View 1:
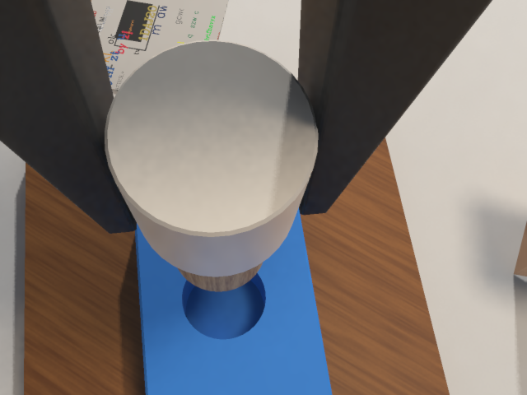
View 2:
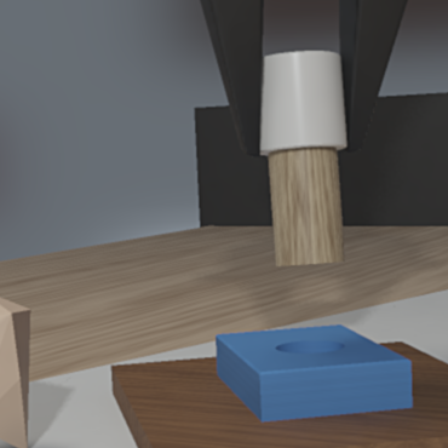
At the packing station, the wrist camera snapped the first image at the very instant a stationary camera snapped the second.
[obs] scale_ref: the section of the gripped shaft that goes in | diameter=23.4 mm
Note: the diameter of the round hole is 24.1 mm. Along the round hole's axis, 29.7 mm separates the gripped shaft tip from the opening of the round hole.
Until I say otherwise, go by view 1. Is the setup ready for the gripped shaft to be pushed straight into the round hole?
No. Tilt the gripped shaft's back end 6 degrees farther from the camera, pivoting on its lower end. Move the gripped shaft 6 mm closer to the camera. Then slide it straight in.
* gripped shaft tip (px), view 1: (219, 244)
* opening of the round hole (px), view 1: (223, 297)
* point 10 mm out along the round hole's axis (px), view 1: (222, 287)
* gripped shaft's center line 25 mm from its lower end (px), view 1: (217, 217)
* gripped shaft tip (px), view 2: (310, 263)
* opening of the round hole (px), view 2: (310, 346)
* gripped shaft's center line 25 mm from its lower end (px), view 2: (305, 190)
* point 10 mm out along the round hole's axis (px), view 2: (309, 318)
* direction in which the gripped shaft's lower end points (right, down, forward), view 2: [0.07, 1.00, 0.02]
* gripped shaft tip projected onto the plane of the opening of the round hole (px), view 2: (313, 349)
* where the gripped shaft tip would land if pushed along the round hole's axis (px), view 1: (222, 278)

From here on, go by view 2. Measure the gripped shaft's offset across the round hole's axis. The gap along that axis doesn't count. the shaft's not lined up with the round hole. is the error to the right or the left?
to the right
